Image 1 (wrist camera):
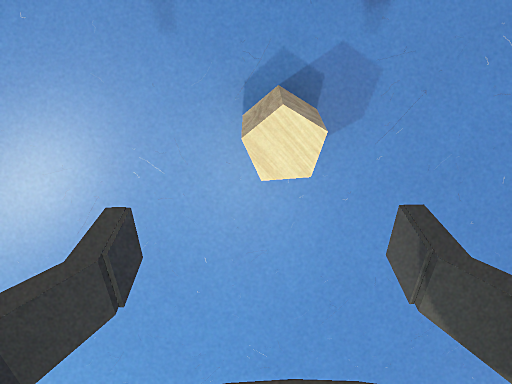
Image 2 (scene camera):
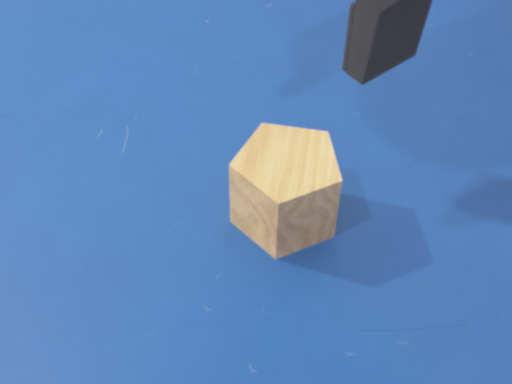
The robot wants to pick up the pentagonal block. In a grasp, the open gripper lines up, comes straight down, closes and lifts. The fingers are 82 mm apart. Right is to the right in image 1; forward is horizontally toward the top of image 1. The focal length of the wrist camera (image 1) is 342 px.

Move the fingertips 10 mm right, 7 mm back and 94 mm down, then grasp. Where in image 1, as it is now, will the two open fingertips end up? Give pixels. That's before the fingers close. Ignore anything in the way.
(204, 136) and (349, 135)

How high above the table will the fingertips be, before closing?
2 mm

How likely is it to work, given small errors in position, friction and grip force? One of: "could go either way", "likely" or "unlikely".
likely

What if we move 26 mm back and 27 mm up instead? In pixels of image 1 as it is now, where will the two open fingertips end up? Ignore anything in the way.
(128, 360) and (404, 356)

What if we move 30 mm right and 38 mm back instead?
(233, 311) and (446, 308)
